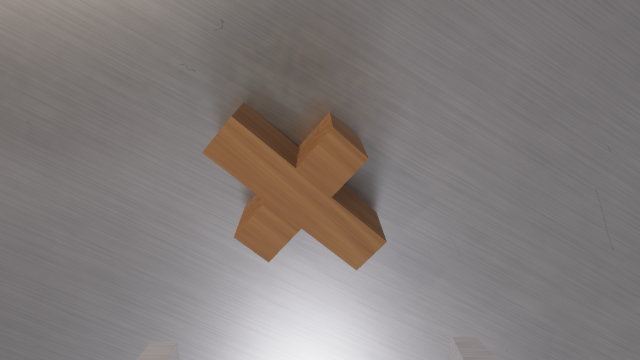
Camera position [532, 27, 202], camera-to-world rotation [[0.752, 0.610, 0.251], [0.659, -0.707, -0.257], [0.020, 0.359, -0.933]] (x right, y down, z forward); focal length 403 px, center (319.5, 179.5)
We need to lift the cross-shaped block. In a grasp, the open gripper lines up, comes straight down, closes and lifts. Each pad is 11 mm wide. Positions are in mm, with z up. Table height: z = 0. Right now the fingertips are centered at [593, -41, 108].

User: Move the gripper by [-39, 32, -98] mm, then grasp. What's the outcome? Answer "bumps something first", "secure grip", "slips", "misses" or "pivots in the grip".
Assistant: slips

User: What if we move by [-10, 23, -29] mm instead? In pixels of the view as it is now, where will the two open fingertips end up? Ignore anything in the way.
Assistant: [217, 234] and [450, 231]

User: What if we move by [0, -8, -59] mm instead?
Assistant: [209, 261] and [393, 259]

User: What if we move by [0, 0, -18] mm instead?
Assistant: [194, 313] and [432, 309]
